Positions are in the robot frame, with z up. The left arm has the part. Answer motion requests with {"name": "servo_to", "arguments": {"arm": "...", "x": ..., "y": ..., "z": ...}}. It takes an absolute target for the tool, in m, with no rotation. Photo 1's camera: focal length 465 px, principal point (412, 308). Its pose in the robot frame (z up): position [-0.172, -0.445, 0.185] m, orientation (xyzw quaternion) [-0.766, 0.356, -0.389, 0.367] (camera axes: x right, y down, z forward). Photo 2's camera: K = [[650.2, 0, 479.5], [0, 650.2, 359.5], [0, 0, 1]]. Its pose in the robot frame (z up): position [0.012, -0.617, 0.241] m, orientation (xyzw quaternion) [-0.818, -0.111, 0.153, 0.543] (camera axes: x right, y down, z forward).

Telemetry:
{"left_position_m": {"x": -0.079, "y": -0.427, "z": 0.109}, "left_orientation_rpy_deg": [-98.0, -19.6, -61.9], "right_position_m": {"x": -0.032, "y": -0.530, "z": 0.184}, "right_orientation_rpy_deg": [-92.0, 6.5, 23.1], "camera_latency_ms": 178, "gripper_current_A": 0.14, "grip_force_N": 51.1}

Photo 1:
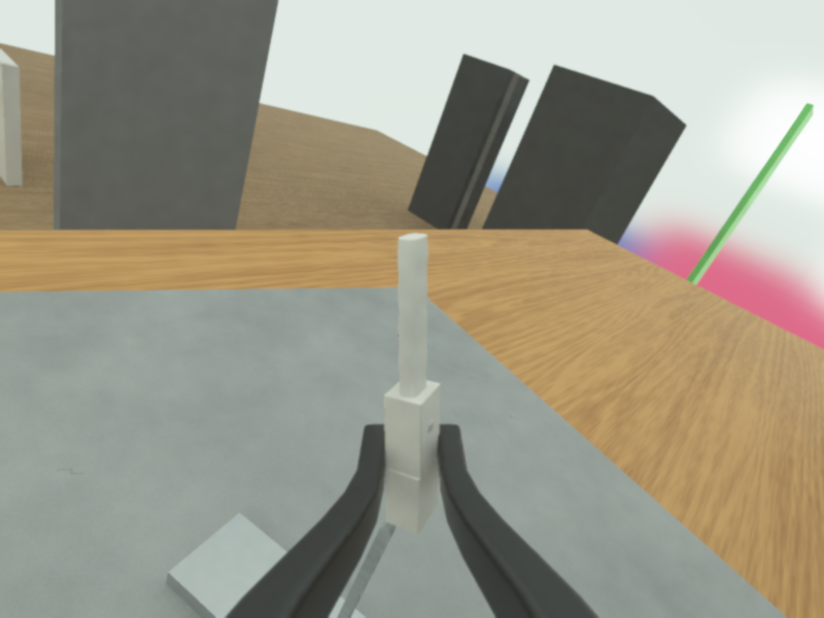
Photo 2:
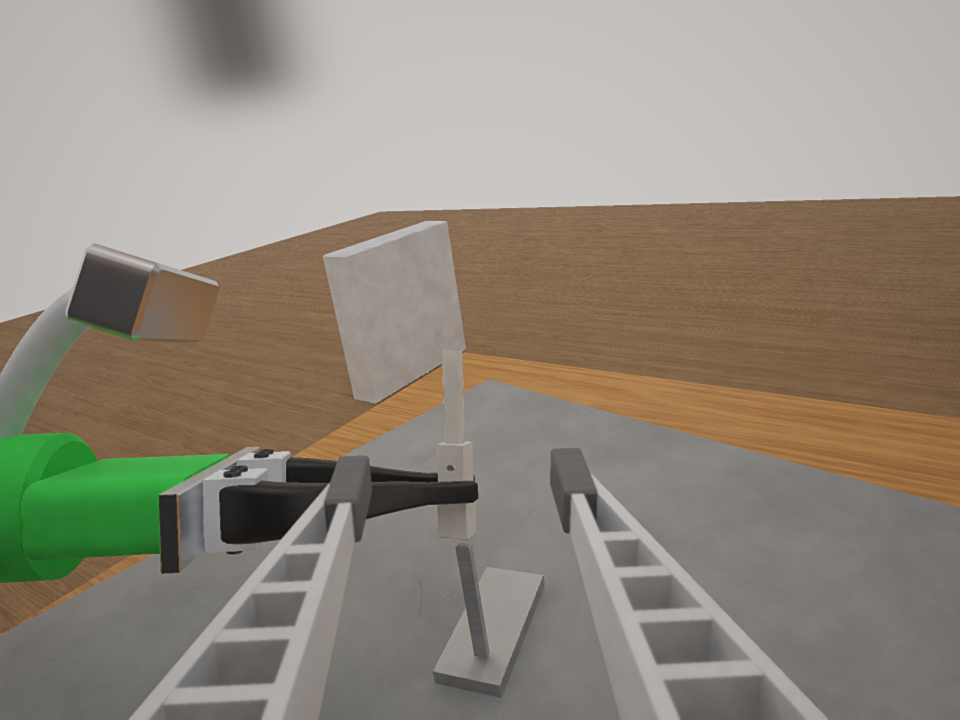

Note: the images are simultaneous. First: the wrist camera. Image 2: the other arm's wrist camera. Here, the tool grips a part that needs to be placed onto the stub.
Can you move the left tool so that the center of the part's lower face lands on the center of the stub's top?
{"name": "servo_to", "arguments": {"arm": "left", "x": -0.079, "y": -0.423, "z": 0.102}}
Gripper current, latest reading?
0.14 A
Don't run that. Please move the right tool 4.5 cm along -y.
{"name": "servo_to", "arguments": {"arm": "right", "x": -0.032, "y": -0.575, "z": 0.184}}
